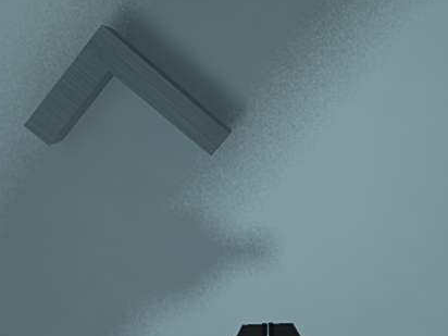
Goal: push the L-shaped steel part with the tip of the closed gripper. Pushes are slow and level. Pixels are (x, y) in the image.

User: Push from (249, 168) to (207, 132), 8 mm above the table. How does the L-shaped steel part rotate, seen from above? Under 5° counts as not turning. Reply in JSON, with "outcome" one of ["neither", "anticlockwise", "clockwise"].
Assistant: {"outcome": "neither"}
